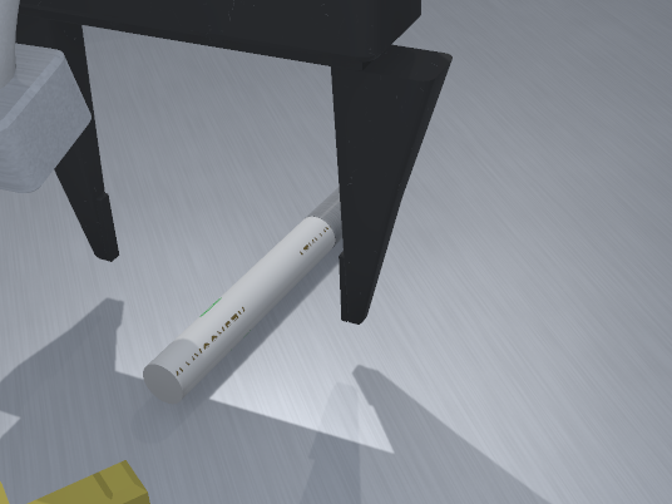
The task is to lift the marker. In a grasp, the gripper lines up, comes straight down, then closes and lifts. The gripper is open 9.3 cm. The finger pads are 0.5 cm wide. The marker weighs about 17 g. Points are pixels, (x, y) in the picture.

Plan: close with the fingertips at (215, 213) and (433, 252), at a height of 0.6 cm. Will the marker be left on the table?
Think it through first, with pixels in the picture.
Way in: clear.
The fingers overlap it by 1.0 cm from their tips.
Width at the pads: 1.6 cm
Once gripped, the pads press on it about 10° from head-on.
Weight: about 17 g
Center of mass: (277, 273), 3.4 cm horizontally from the middle of where it's gripped
The pads can hold that.
Answer: No.
